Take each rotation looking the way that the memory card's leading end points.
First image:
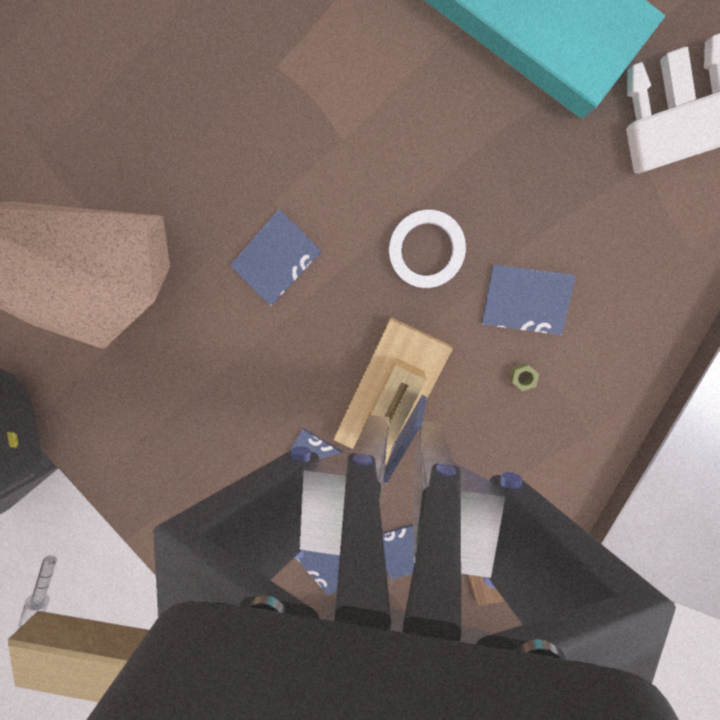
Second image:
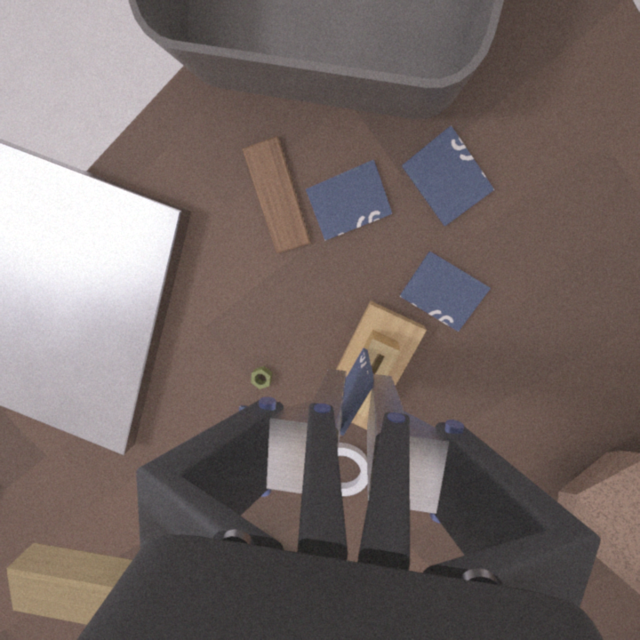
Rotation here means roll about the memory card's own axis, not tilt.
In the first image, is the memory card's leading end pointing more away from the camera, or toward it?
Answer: away
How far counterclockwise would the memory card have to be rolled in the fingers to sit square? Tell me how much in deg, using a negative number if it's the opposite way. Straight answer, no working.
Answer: 22
